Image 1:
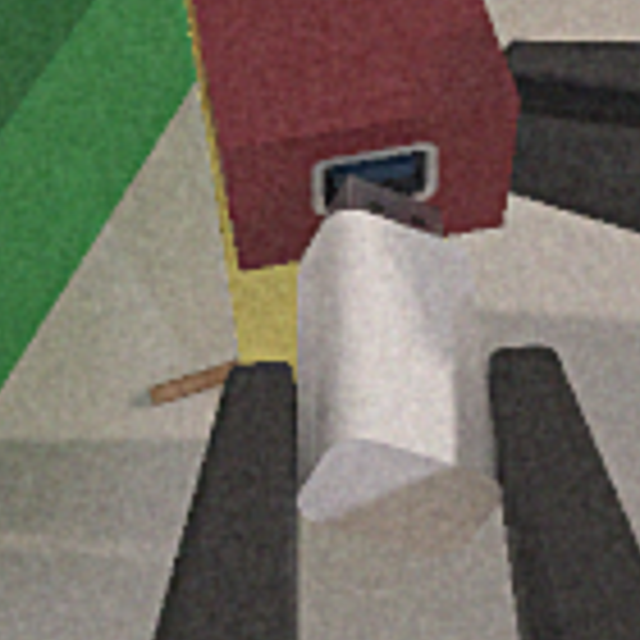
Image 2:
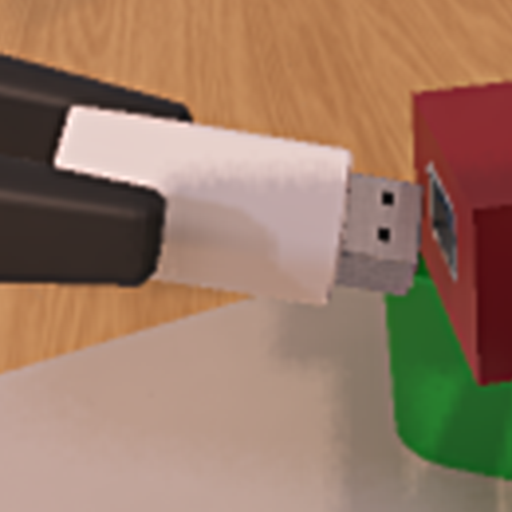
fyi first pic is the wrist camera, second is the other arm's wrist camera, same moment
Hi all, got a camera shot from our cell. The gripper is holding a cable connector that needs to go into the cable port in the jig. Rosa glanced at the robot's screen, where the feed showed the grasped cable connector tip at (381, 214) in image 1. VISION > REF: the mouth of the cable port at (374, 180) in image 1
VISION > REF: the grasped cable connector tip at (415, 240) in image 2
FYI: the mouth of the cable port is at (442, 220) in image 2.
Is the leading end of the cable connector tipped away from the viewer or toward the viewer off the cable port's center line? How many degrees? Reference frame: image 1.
16° away

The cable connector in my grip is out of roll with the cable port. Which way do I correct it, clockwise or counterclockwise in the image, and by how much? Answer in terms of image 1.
Counterclockwise, by 27°.

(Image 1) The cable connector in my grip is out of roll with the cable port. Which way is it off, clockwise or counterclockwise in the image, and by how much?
Clockwise, by 27°.

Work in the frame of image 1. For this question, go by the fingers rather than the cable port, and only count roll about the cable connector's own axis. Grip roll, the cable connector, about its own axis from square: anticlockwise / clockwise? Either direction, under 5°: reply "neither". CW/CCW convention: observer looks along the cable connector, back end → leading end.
Clockwise

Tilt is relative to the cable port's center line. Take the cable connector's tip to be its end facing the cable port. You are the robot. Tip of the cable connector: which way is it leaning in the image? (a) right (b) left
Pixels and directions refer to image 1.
a

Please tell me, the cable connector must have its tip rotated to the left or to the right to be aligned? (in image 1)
To the left.

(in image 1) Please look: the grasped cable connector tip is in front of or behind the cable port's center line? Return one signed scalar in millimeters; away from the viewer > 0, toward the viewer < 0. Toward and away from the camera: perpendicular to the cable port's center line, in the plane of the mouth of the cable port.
2

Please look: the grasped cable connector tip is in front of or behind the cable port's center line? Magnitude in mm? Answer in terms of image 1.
2 mm behind
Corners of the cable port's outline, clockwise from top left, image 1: (321, 167), (427, 148), (425, 193), (324, 210)
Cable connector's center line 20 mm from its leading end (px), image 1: (388, 328)
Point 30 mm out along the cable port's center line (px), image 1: (433, 396)
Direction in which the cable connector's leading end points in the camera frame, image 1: [0.03, -0.66, 0.75]
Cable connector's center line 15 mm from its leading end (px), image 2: (294, 220)
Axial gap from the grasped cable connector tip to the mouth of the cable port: 3 mm
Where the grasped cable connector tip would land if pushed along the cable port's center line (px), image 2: (443, 236)
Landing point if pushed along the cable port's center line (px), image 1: (375, 192)
